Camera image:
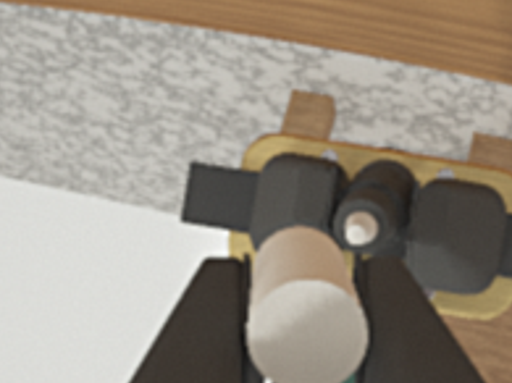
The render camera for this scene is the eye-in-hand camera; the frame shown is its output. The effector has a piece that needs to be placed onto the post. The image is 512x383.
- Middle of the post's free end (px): (356, 235)
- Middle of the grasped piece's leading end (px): (299, 272)
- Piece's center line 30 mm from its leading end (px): (306, 329)
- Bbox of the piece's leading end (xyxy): [253, 226, 345, 316]
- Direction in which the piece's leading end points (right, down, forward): [-0.01, -0.24, 0.97]
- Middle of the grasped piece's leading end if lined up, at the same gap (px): (328, 274)
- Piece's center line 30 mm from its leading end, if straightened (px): (246, 337)
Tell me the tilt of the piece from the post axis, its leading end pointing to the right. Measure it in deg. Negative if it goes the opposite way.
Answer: -15.8
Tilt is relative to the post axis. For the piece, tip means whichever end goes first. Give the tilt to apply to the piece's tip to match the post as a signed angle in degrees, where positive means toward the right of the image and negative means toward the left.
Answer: +15.8°
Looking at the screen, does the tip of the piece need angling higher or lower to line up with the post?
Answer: Higher
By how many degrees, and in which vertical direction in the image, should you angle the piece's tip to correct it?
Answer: 2.8° up
